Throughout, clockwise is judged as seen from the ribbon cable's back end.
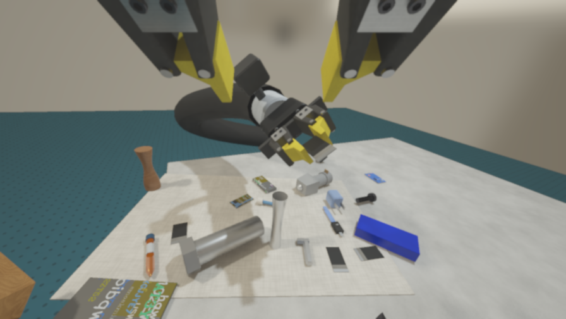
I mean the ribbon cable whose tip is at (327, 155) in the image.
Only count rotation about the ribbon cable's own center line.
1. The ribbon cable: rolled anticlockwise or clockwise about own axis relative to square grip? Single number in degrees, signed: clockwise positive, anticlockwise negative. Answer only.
-6
